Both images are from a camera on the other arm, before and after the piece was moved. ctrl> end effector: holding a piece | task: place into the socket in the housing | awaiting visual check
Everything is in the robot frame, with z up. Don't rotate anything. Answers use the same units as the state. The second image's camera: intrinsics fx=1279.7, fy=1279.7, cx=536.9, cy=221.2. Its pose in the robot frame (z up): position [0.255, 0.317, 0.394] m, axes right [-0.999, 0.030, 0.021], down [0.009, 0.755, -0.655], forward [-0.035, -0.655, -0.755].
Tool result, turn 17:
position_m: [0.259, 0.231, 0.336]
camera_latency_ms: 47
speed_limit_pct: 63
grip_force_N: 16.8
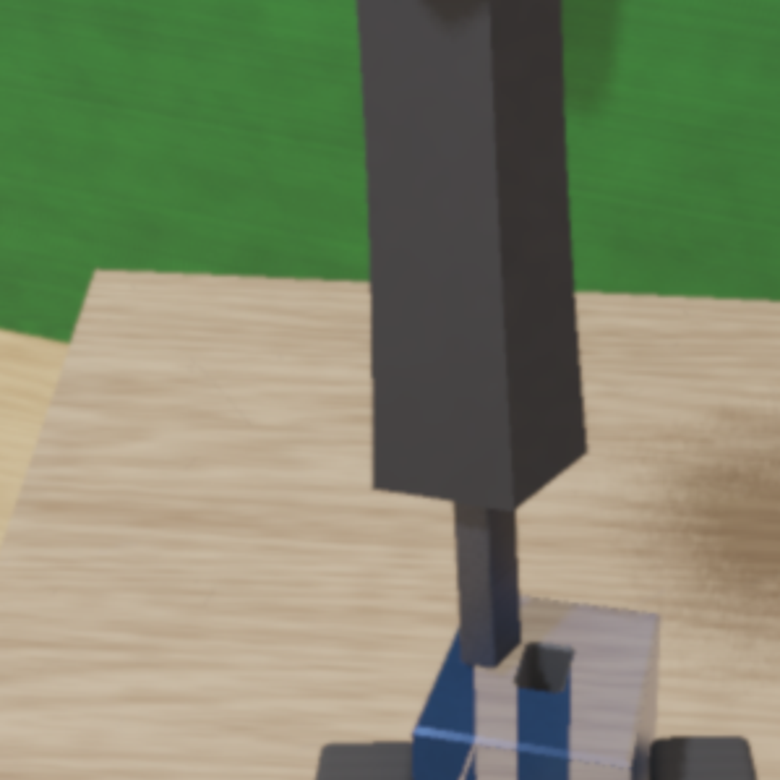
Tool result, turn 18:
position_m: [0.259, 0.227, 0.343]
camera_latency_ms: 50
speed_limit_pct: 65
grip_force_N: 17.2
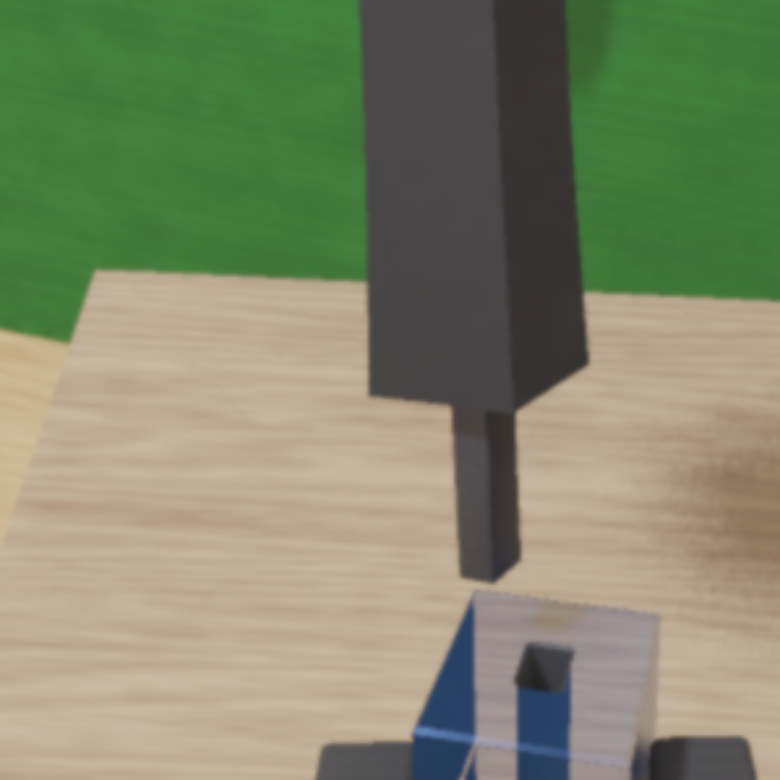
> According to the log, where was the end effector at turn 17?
[0.259, 0.231, 0.336]
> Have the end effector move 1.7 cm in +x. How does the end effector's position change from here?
[0.017, 0.000, 0.000]
